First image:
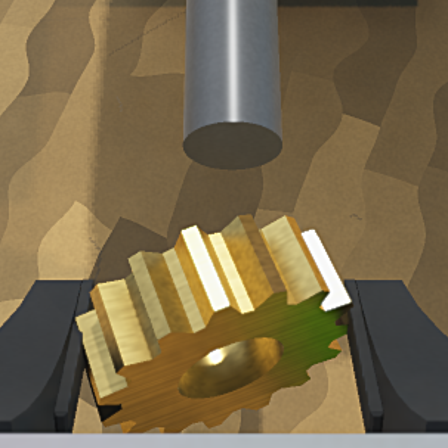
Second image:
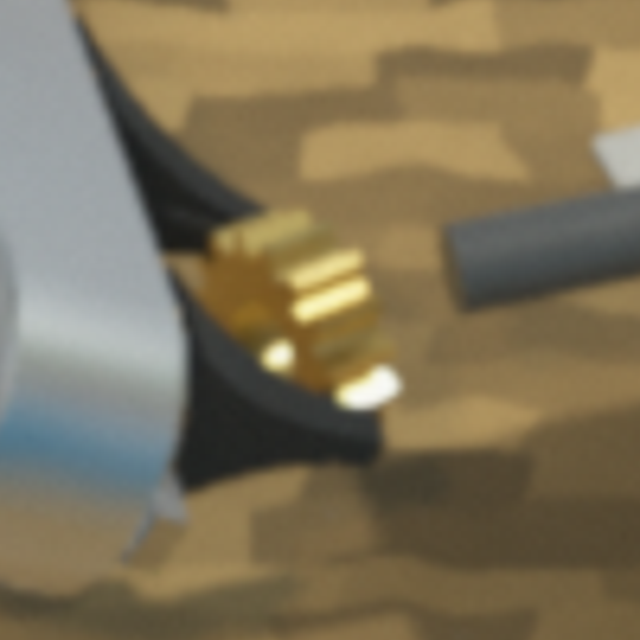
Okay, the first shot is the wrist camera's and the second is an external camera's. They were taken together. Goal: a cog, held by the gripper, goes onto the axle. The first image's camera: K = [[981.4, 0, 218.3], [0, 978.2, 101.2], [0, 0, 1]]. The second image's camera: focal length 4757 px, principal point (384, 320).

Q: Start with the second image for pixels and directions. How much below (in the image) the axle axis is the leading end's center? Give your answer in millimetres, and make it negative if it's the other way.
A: 3.6
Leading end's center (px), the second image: (325, 322)
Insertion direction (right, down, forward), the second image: [0.96, -0.20, 0.17]
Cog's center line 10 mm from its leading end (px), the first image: (228, 360)
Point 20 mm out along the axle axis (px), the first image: (234, 286)
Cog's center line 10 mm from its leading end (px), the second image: (268, 345)
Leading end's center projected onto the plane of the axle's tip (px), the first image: (202, 176)
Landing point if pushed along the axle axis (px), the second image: (444, 297)

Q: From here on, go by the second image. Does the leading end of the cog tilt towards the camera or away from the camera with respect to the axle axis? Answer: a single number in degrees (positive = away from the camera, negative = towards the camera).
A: 20

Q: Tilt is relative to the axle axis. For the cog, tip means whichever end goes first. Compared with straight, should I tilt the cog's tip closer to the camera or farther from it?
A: Closer to the camera.
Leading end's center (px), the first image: (201, 294)

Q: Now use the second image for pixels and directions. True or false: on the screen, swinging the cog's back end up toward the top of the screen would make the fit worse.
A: False
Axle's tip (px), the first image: (232, 146)

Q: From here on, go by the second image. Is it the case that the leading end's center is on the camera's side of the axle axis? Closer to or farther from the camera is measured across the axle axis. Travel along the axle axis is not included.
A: No

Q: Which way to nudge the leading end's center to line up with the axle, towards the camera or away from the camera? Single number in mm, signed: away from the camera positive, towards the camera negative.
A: -9.1
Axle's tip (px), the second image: (450, 270)
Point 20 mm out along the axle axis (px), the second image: (315, 299)

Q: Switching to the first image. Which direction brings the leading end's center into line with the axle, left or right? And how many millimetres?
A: 4.2 mm right

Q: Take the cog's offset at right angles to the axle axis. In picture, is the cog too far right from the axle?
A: No
